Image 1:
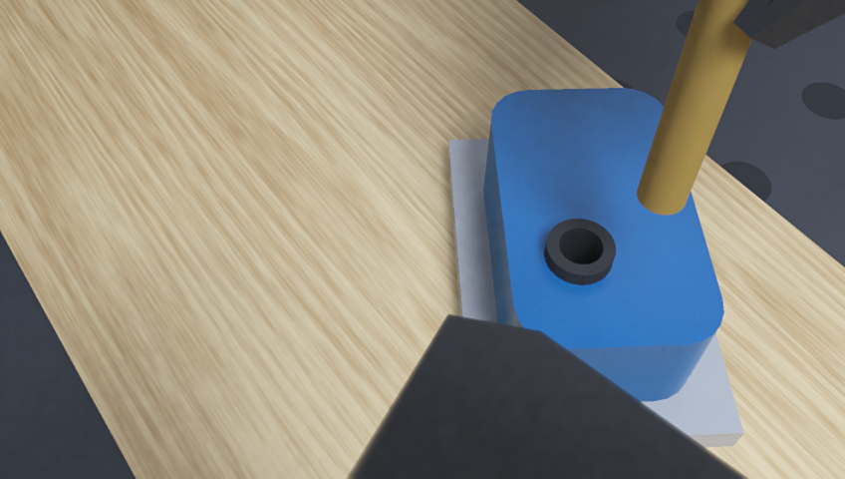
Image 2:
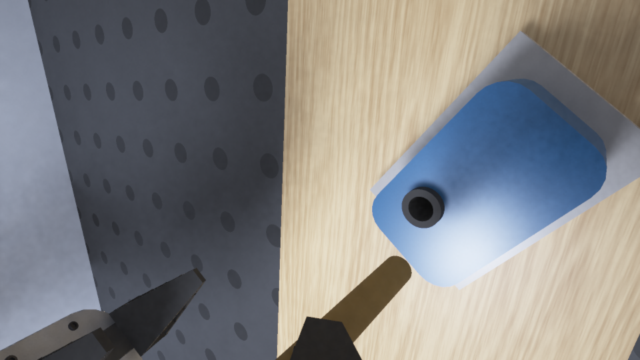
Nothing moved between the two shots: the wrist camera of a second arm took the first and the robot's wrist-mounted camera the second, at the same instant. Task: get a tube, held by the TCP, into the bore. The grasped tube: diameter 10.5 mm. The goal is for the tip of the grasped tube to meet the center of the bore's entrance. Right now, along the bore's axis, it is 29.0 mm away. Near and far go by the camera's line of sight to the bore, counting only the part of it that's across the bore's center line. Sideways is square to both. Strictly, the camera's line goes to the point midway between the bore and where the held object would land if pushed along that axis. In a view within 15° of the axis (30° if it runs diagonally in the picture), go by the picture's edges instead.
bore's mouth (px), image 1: [581, 246]
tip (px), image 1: [661, 195]
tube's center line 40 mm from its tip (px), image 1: [714, 49]
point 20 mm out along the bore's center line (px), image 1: [595, 195]
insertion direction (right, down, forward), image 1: [-0.01, 0.59, 0.81]
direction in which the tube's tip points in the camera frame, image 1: [-0.01, 0.61, 0.79]
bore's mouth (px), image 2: [420, 209]
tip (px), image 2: [397, 269]
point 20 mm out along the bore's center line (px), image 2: [400, 225]
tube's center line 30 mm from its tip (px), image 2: [356, 311]
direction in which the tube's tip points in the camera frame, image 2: [0.58, -0.22, 0.79]
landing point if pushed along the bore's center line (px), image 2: [427, 239]
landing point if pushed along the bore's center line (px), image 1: [632, 270]

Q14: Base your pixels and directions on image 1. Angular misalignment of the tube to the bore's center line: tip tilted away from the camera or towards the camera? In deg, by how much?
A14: towards, 2 deg

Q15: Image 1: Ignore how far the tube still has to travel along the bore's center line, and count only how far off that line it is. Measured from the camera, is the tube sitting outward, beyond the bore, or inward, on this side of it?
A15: Inward

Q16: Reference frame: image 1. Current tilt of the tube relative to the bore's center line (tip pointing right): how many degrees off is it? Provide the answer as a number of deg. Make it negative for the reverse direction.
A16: 1
